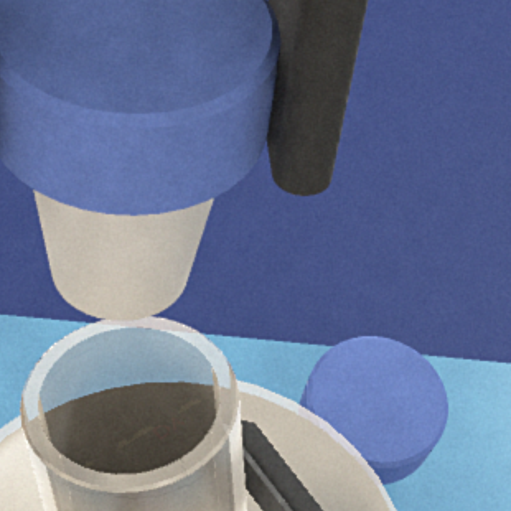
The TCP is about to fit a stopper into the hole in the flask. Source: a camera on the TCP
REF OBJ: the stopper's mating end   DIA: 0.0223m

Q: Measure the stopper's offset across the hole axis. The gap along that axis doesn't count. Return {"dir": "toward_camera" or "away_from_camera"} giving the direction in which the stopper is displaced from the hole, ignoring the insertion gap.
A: {"dir": "away_from_camera"}
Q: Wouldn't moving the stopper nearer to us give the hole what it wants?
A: Yes
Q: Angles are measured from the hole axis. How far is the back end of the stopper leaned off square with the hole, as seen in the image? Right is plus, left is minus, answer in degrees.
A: 8°
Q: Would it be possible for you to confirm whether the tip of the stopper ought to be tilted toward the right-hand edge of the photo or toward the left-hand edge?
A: It ought to be tilted toward the right-hand edge.
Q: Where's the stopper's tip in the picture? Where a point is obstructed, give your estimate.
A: [119, 269]
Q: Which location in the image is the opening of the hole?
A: [128, 397]
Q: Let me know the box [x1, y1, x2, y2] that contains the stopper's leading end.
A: [52, 220, 187, 320]
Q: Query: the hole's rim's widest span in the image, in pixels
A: 182
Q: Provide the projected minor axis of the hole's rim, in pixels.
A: 145
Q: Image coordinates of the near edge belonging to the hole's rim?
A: [140, 472]
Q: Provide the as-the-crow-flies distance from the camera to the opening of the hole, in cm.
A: 17.4 cm
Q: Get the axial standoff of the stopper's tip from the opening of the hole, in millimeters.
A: 12.1
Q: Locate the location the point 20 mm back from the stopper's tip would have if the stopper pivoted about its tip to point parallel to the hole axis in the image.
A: [101, 151]
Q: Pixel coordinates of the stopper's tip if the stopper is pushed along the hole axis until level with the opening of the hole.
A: [129, 330]
